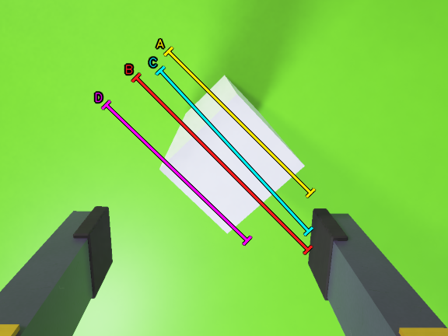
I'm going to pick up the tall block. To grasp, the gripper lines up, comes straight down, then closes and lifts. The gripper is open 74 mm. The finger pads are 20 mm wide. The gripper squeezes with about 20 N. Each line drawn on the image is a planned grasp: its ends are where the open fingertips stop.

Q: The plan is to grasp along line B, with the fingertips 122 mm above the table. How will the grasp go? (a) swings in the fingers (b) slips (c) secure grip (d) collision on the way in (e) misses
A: e
